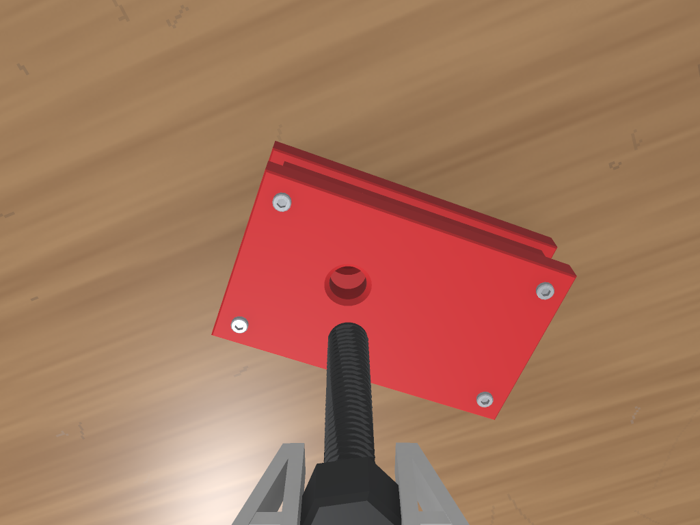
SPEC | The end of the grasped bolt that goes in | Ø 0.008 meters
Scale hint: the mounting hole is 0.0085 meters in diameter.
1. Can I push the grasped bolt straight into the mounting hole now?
Yes. It's lined up and straight, so slide it straight in.
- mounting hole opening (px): [348, 285]
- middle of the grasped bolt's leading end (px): [348, 338]
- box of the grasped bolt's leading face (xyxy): [328, 321, 367, 354]
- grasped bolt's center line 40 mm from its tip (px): [349, 489]
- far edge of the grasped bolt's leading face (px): [348, 354]
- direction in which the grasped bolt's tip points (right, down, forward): [-0.01, -0.43, 0.90]
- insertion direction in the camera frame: [-0.01, -0.43, 0.90]
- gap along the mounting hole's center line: 23 mm
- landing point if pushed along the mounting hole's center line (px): [348, 284]
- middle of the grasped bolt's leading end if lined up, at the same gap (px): [348, 339]
